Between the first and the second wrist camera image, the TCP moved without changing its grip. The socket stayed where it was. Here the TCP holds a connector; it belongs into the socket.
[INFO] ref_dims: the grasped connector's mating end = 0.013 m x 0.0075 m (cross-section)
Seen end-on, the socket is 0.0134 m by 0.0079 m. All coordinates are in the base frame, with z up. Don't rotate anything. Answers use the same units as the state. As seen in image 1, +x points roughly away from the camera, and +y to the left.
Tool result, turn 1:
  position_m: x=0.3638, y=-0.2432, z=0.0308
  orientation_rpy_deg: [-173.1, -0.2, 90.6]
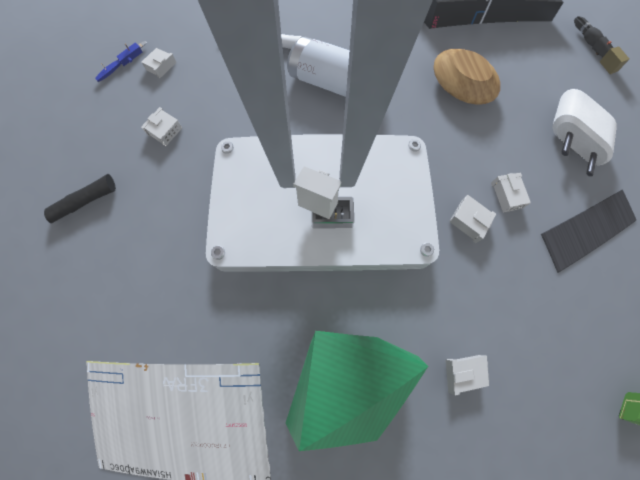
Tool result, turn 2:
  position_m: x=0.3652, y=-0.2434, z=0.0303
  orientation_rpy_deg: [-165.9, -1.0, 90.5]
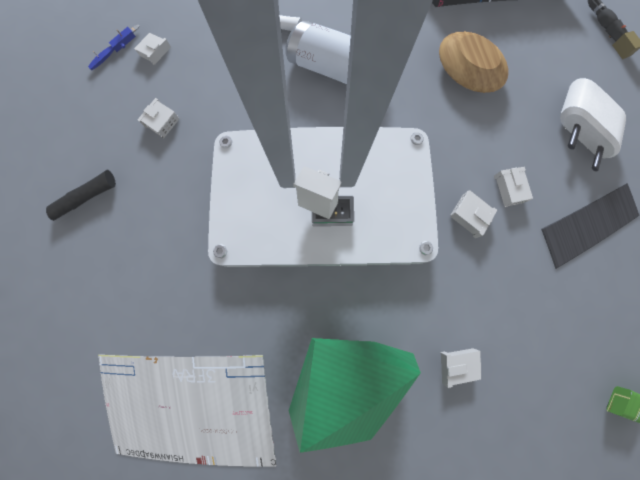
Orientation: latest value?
[-165.9, -1.0, 90.5]

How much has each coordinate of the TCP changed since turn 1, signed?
x=0.0014, y=-0.0002, z=-0.0005
